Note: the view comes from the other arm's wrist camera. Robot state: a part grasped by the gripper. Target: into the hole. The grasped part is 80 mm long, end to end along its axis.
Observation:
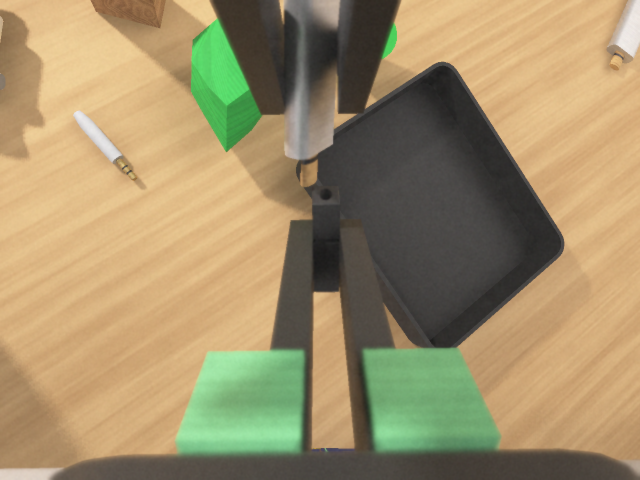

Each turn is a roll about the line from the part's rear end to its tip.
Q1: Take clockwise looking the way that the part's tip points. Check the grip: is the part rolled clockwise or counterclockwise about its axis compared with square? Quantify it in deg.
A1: clockwise, 30 degrees
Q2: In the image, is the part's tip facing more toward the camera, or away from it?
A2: away
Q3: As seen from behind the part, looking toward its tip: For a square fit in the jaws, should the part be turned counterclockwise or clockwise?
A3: counterclockwise
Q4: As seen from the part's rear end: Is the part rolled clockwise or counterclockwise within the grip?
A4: clockwise
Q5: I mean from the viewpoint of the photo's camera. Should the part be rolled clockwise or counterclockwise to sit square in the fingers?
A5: counterclockwise
